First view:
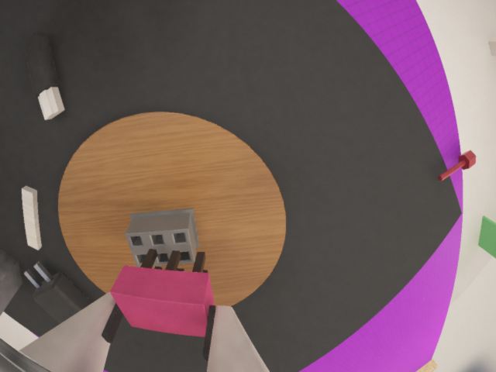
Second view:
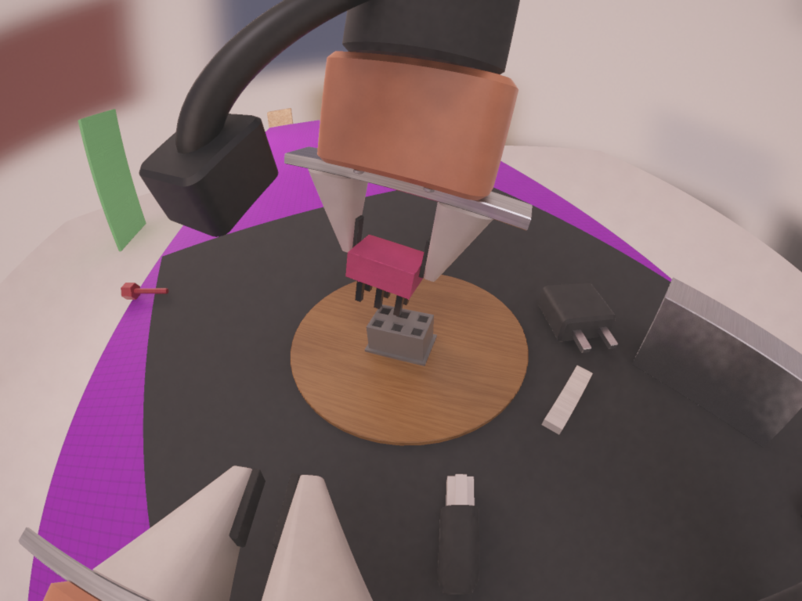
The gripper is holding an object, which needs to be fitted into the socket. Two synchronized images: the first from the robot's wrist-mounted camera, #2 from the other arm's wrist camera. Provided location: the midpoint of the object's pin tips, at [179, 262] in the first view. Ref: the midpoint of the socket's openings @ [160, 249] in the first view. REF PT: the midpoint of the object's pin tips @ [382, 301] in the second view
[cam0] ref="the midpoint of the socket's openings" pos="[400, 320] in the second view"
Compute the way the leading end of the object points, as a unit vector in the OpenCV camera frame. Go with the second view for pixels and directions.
[-0.16, 0.80, 0.59]

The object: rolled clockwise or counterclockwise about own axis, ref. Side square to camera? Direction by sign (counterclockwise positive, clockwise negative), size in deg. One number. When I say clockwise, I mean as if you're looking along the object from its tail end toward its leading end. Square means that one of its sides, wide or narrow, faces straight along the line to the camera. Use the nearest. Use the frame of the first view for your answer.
23

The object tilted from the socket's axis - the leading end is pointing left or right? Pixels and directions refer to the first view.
Right

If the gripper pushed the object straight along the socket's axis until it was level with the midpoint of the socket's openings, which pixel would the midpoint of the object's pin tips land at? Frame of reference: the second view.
[383, 316]

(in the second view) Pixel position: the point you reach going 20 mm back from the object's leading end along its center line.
[386, 272]

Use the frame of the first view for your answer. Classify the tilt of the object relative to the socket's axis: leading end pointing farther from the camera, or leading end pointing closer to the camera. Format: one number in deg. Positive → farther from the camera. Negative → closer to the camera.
-7

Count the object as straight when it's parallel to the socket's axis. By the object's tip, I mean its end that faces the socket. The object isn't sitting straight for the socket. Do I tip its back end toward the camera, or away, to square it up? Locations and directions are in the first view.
Toward

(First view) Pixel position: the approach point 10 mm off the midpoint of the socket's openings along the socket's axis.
[157, 261]

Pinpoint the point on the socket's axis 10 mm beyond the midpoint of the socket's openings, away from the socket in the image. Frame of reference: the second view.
[400, 307]

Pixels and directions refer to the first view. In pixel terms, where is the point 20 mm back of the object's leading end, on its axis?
[168, 294]

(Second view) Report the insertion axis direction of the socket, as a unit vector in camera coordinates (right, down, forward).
[0.03, 0.80, 0.60]

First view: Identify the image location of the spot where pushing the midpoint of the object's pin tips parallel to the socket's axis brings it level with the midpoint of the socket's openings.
[180, 249]
